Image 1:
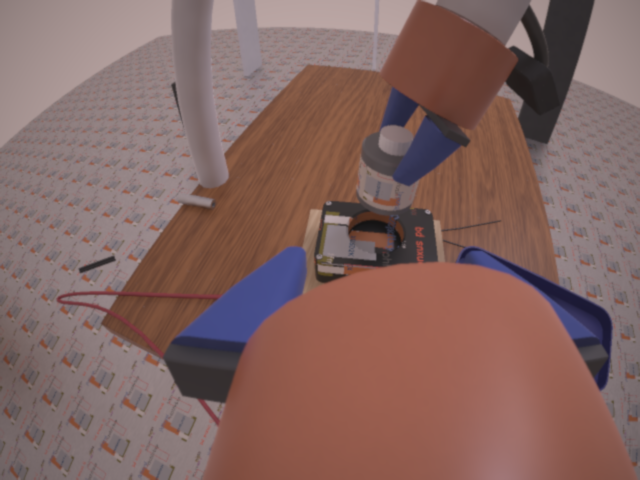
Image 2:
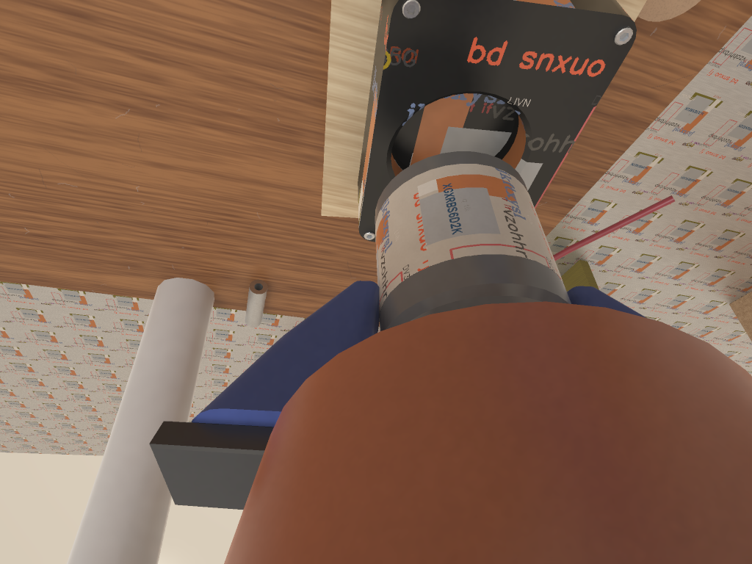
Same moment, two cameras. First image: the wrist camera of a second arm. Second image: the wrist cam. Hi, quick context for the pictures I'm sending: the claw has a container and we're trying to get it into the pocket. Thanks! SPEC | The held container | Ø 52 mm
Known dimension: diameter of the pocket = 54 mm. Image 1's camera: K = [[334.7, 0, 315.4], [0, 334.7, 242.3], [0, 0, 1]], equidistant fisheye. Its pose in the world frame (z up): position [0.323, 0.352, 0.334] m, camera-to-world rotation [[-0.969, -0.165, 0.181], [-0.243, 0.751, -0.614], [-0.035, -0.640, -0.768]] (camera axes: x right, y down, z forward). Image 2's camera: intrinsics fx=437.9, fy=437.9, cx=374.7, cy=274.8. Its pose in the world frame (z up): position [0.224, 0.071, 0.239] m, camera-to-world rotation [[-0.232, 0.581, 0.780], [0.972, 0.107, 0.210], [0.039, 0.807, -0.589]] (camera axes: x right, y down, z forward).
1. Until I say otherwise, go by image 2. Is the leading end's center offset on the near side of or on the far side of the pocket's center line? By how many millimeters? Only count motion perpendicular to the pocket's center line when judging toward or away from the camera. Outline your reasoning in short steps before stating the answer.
Image 2: leading end at x=449, y=211, pocket at x=458, y=158
Image 1: leading end at x=384, y=196, pocket at x=376, y=230
Let g be the gap along the axis, d the offset away from image 2's camera, and s the offset to the right in image 2
s ≈ -7.2 mm
In image 2 it looks 16.6 mm out along the axis: 0.65 g + 0.76 d + 0.02 s = 16.6
In image 1 it looks 30.8 mm out along the axis: 0.68 g - 0.36 d - 0.64 s = 30.8
Solving: g = 34.5 mm, d = -7.5 mm
Answer: near side, 7.5 mm
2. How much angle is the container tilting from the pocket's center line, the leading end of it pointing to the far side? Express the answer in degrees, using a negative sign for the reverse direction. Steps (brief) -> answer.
If it were straight, the container would be seen about 47° from end-on
It's seen about 44° from end-on
Its back end leans 47 - 44 = 3° to the near side, so its leading end points to the far side
Answer: 3
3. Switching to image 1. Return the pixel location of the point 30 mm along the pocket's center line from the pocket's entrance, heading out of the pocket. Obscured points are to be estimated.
x=379, y=207
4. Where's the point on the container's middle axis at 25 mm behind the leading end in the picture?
x=388, y=174
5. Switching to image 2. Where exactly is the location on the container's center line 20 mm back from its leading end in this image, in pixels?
x=458, y=254
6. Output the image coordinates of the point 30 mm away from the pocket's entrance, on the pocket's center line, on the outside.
x=470, y=211
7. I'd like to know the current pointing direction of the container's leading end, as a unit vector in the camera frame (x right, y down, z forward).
[-0.03, -0.77, 0.63]
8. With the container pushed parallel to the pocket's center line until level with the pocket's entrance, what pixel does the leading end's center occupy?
x=437, y=147
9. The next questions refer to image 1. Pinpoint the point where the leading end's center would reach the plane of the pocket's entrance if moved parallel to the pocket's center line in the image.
x=380, y=223
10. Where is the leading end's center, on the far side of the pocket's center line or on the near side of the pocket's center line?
far side
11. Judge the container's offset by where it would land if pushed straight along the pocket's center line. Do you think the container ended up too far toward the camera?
No
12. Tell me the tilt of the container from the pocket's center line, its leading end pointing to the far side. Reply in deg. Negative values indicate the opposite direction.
-1
